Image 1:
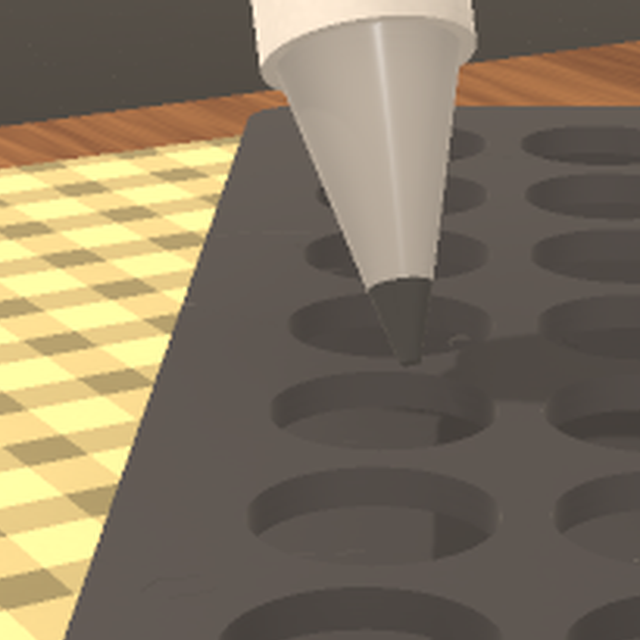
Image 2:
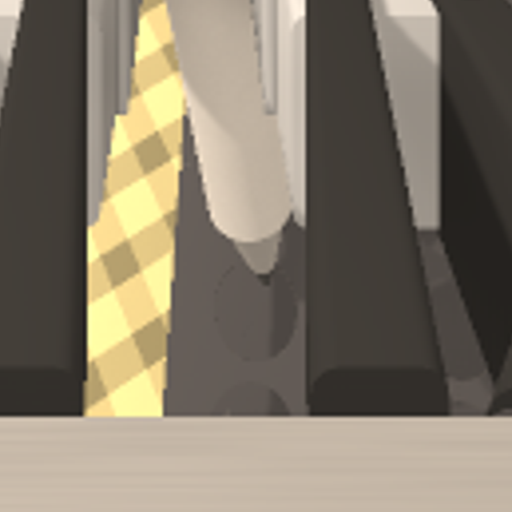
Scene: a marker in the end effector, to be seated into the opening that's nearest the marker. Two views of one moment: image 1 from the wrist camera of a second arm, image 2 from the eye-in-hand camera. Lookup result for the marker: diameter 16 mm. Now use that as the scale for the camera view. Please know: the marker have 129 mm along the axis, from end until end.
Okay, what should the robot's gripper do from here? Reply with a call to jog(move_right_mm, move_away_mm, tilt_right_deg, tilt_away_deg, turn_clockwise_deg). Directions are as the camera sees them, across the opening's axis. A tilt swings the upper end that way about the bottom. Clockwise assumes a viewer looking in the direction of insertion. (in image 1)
jog(-2.0, -4.4, 8, -32, 0)
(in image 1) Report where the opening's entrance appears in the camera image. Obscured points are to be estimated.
(383, 408)
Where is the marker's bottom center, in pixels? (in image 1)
(410, 363)
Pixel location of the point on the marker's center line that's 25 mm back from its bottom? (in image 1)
(365, 31)
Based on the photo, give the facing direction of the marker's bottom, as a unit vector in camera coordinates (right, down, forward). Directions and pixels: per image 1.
[0.13, 0.99, -0.07]
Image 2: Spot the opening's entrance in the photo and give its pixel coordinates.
(255, 309)
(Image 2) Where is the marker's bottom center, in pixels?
(266, 282)
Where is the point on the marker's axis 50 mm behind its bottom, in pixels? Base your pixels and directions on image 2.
(230, 96)
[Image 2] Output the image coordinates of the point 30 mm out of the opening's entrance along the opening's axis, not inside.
(254, 306)
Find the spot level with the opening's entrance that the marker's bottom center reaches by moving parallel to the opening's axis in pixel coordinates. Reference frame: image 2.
(266, 282)
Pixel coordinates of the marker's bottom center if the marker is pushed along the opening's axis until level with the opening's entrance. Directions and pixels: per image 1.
(410, 388)
